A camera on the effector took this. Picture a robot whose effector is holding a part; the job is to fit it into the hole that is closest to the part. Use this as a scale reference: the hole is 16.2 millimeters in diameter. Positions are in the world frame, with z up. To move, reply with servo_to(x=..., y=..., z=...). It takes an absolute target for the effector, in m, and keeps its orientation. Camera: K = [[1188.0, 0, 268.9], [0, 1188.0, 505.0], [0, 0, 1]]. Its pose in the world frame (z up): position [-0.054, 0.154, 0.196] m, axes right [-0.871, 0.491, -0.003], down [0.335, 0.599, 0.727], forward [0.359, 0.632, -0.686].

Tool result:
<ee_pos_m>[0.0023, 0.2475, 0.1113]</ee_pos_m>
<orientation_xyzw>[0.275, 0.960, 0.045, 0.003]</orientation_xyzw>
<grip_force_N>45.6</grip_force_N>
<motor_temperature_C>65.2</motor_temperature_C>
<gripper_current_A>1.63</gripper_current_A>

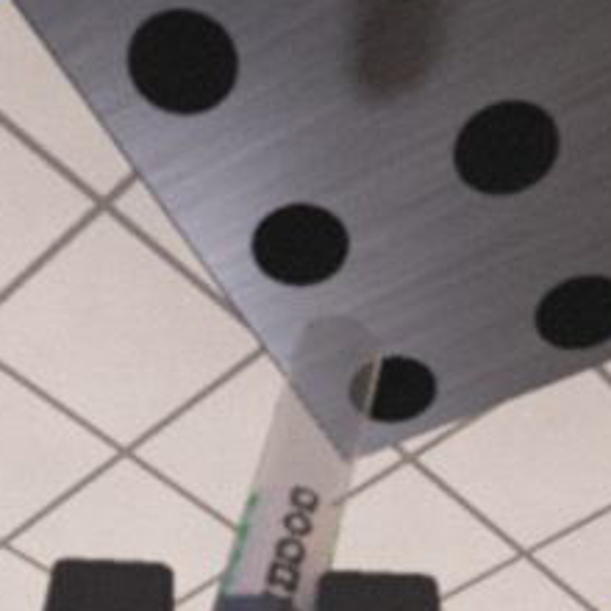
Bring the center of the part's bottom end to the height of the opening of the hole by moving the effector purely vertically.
servo_to(x=0.0023, y=0.2475, z=0.0841)
